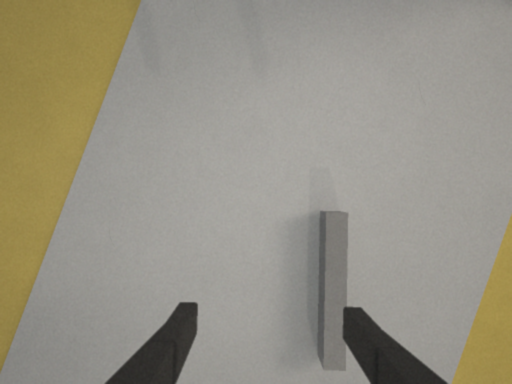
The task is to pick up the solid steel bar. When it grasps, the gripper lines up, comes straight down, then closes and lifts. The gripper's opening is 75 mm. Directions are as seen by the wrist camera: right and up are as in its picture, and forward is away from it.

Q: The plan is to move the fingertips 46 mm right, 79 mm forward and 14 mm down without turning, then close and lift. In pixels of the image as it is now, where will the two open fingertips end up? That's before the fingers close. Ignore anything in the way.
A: (275, 286) and (364, 289)

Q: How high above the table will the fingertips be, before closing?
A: 8 mm

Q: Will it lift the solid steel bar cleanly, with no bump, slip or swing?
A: Yes

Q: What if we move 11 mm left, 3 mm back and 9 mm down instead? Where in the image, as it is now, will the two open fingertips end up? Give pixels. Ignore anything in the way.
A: (175, 340) and (323, 344)
